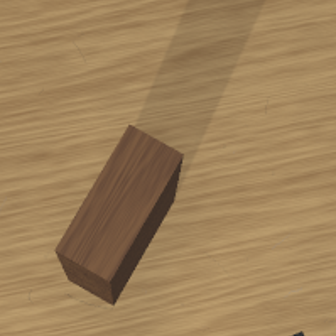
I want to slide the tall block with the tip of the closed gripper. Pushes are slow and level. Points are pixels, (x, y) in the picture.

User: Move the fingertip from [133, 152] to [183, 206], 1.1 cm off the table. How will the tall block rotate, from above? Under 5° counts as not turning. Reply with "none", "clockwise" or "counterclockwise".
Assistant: clockwise
